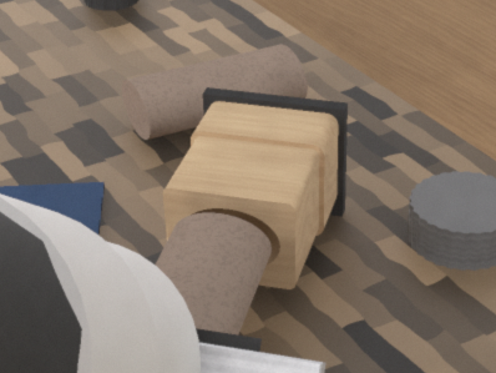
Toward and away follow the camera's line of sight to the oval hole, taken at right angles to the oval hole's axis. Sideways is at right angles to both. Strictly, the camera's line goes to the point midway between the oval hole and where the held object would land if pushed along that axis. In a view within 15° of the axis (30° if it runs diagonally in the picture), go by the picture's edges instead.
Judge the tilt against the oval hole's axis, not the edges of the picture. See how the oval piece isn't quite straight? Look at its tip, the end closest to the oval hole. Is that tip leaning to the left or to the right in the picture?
Left
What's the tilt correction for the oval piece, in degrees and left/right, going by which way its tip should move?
2° right
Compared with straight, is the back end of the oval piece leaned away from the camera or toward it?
Away from the camera
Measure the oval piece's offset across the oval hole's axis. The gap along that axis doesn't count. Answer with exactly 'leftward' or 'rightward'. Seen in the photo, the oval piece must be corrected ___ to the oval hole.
rightward
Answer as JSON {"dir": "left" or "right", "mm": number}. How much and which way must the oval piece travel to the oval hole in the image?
{"dir": "right", "mm": 2.2}
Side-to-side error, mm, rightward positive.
-2.2 mm
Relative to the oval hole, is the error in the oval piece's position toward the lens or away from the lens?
Toward the lens
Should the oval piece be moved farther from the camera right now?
Yes
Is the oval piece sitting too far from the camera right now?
No
